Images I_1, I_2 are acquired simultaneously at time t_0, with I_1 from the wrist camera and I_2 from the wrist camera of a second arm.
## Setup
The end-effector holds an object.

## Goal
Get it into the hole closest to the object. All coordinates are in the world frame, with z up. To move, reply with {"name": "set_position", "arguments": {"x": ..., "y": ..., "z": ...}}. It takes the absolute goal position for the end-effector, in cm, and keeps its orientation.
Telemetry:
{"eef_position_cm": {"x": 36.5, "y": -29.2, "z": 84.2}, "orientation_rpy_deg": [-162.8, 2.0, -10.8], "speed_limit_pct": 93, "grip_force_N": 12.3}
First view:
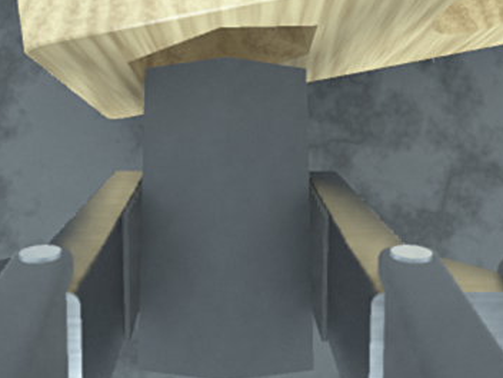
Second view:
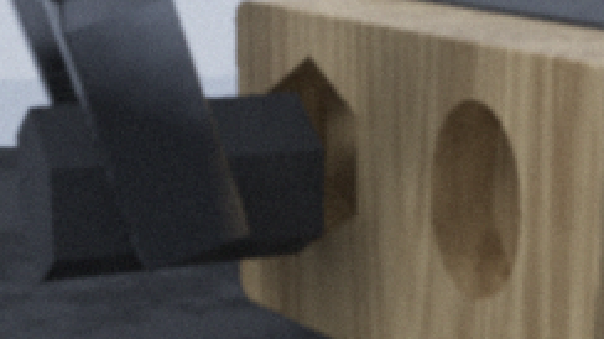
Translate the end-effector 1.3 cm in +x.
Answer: {"name": "set_position", "arguments": {"x": 37.8, "y": -29.2, "z": 84.2}}
